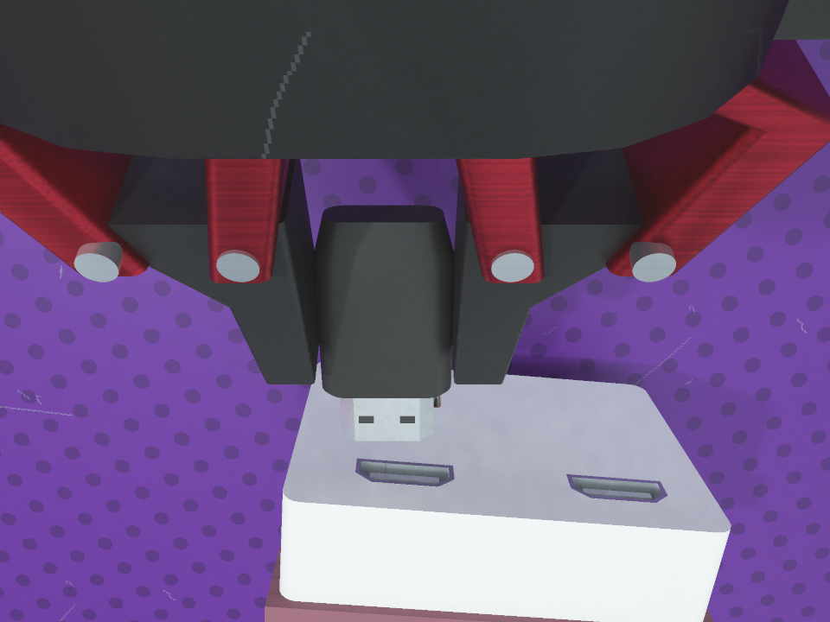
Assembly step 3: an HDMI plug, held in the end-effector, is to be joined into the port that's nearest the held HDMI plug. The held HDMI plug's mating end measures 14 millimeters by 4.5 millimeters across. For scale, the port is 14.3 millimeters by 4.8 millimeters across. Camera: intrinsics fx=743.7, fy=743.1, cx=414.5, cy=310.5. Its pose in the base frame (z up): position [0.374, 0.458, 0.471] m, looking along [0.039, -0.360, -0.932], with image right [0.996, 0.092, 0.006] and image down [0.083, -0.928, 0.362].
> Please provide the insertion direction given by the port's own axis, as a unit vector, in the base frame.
[0.00, -1.00, 0.00]
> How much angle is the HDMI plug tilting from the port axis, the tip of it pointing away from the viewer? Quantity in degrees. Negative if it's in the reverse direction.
8
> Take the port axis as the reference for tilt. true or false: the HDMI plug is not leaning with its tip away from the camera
false
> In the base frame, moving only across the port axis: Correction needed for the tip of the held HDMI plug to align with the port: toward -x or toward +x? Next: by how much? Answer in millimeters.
+x, 3.3 mm
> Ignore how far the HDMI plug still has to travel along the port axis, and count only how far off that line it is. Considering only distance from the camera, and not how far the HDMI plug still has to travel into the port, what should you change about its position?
Move it farther from the camera
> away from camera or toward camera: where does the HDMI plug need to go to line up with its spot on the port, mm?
away from camera, 1.1 mm
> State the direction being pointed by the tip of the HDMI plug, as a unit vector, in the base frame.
[0.09, -0.99, -0.13]
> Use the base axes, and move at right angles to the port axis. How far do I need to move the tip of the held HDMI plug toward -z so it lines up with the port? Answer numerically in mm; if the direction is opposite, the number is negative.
0.9
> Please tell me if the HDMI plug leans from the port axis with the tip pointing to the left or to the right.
Right
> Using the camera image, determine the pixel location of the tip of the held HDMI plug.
(387, 432)
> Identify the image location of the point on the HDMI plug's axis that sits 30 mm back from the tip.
(384, 256)
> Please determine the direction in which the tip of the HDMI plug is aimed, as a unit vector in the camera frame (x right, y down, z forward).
[0.00, 0.88, 0.48]
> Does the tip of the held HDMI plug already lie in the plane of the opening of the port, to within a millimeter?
No
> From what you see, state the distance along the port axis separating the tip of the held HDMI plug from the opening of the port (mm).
7.7 mm
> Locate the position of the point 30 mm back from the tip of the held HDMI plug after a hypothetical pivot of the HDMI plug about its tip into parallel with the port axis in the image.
(404, 247)
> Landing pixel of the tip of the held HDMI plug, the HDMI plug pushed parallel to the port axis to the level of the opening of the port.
(384, 474)
